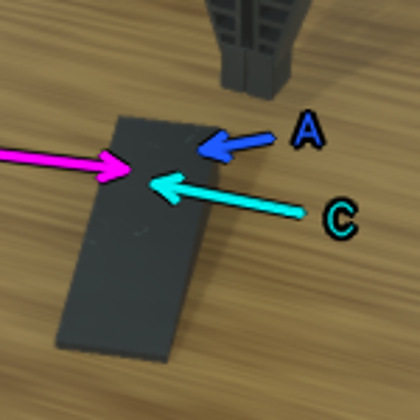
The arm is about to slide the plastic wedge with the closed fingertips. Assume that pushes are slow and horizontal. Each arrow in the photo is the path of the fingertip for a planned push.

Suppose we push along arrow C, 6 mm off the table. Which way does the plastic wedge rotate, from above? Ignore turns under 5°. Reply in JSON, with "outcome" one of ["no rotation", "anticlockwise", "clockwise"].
{"outcome": "anticlockwise"}
